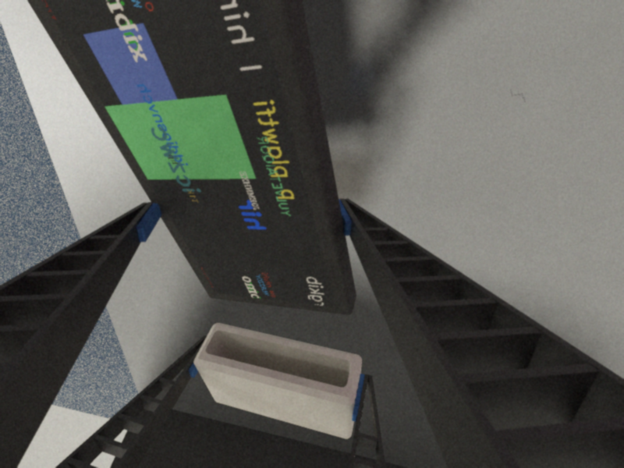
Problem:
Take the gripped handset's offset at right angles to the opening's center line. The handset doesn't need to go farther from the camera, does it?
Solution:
No, it doesn't.
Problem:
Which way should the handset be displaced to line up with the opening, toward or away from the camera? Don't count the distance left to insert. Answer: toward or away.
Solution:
toward
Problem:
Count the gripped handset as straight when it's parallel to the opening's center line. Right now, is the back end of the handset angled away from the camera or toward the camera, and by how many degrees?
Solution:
Away from the camera, 4 degrees
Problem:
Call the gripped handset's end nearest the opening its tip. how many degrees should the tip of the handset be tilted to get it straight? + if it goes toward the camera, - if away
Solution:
-4°
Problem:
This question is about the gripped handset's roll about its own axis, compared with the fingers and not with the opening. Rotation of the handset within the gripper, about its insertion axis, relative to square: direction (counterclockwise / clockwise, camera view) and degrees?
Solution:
clockwise, 23°
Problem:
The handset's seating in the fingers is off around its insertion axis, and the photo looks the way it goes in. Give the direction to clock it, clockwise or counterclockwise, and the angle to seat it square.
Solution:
counterclockwise, 23°
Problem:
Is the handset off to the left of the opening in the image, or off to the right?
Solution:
It's off to the right.
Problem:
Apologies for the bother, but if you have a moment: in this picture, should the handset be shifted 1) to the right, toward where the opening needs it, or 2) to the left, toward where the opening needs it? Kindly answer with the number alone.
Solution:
2
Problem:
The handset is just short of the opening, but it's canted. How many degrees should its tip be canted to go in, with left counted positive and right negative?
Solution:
+8°
